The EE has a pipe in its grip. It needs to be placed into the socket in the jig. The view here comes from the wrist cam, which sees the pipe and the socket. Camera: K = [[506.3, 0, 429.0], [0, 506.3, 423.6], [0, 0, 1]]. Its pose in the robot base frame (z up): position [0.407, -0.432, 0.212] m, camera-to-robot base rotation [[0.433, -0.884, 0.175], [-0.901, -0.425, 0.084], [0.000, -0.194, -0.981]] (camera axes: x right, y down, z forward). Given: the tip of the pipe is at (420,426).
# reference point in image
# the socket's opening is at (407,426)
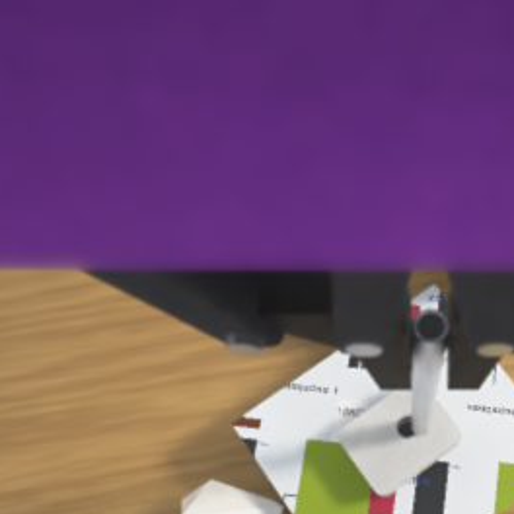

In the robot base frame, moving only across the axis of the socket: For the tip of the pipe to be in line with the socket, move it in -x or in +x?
-x

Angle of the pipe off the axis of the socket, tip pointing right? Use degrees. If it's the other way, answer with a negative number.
-2

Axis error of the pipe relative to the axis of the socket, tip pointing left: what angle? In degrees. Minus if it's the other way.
2

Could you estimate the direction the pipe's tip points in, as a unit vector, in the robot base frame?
[-0.02, 0.03, -1.00]

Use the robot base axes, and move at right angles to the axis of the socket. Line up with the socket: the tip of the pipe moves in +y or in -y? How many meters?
+y, 0.0043 m

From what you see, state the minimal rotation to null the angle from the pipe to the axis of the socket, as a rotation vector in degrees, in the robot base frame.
[-2, -1, 0]

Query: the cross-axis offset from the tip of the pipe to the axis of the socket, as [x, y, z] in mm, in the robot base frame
[-2.0, 4.3, 0.0]
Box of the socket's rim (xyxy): [396, 416, 417, 436]
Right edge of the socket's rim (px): (417,426)
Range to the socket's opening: 17.3 cm
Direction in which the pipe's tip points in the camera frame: [-0.04, 0.20, 0.98]
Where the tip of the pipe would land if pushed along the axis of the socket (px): (420,426)
